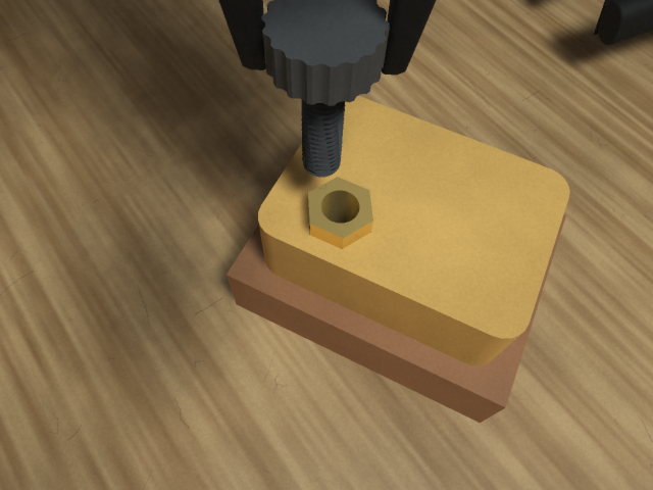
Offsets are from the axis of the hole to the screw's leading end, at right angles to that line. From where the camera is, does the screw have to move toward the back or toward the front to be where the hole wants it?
front
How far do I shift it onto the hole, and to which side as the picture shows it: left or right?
5.8 mm to the right
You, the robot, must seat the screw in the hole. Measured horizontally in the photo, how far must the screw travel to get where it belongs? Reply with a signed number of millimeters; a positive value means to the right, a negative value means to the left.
+5.8 mm
